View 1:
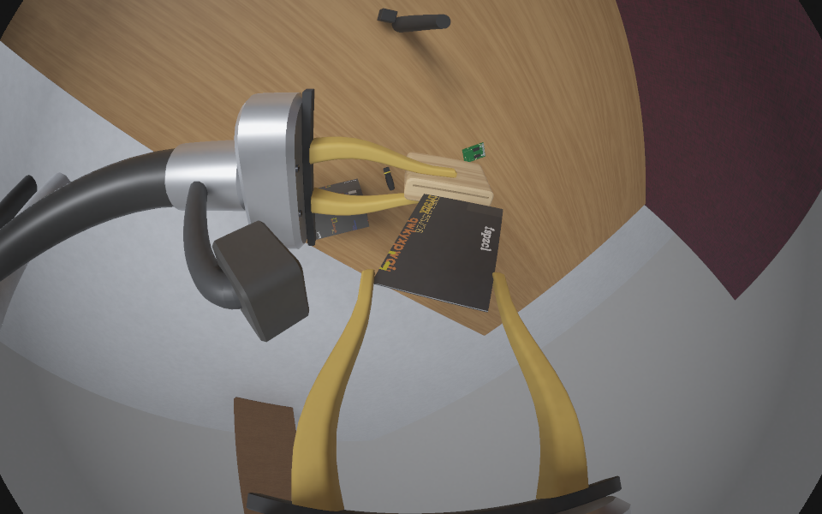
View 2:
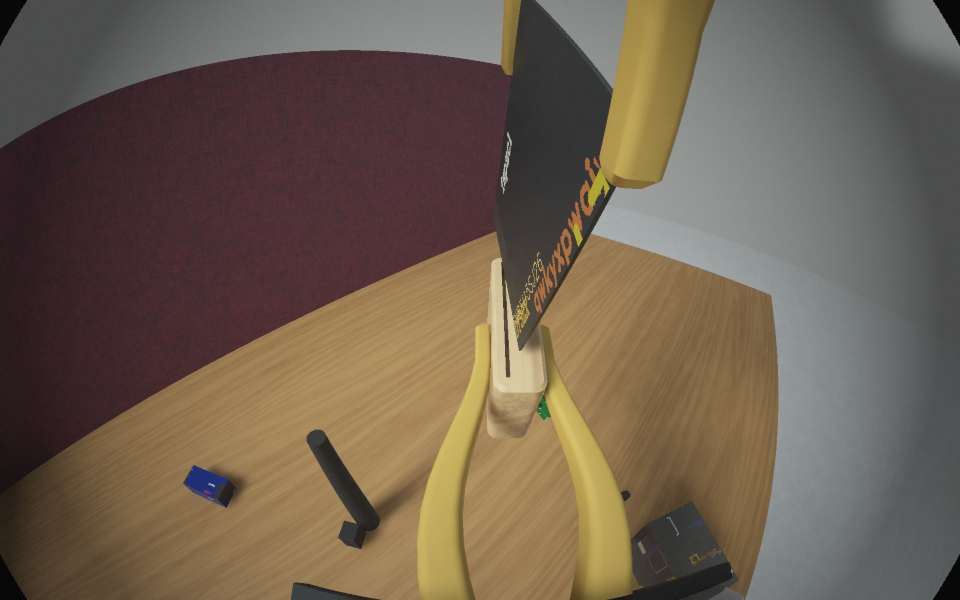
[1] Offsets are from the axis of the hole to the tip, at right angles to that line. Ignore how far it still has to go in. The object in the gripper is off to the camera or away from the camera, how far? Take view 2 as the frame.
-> Away from the camera, 6.1 mm.

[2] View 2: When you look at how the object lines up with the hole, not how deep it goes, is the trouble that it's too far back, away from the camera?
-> Yes

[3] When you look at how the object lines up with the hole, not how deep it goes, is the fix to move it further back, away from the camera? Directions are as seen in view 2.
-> No

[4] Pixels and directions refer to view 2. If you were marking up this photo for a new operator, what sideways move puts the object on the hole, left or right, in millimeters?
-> Right, 1.1 mm

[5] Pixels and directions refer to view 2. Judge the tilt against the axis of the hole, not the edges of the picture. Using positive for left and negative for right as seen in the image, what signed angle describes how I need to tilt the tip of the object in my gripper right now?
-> -4°

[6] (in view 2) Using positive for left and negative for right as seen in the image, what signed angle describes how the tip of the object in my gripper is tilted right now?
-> 4°

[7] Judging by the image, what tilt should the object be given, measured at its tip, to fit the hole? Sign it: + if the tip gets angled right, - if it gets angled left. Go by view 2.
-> 4°

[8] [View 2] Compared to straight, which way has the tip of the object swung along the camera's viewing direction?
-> Away from the camera

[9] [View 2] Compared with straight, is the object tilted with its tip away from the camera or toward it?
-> It's tilted with its tip away from the camera.

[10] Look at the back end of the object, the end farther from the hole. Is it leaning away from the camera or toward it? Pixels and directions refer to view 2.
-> Toward it

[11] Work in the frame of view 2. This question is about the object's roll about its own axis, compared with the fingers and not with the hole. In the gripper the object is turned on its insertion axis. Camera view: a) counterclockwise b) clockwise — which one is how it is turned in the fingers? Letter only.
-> a

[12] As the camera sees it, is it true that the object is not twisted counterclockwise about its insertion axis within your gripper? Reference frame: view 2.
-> No

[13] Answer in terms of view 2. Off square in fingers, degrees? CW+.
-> -2°

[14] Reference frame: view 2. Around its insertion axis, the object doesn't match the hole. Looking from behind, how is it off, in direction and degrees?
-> Counter-clockwise by 9°

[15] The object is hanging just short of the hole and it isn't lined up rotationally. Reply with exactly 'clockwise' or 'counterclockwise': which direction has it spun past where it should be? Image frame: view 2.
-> counterclockwise

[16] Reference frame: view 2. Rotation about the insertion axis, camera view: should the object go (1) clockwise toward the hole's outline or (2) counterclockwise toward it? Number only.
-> 1
